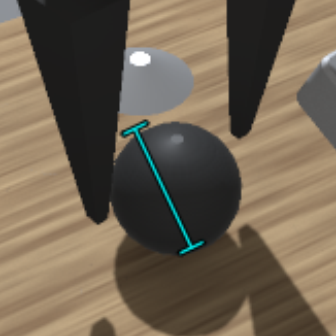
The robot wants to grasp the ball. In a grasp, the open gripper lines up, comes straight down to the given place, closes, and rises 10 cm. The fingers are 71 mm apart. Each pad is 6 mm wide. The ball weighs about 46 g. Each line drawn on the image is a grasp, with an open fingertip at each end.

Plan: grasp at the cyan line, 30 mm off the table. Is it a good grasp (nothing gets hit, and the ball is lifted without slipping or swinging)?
Yes
